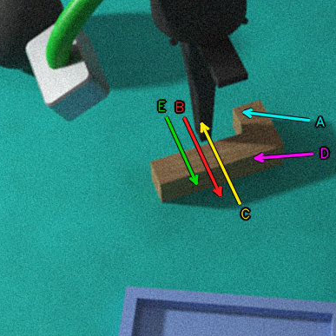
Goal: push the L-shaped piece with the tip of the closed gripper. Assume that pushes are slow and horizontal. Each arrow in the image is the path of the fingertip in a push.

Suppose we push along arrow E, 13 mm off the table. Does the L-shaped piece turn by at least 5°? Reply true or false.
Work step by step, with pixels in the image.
The push goes from [166, 117] to [196, 183].
In the image, it goes mostly down.
The center of mass is at [224, 155].
The push's line passes left of the center of mass.
Pushing down, left of the center of mass, turns it counterclockwise.
Answer: true
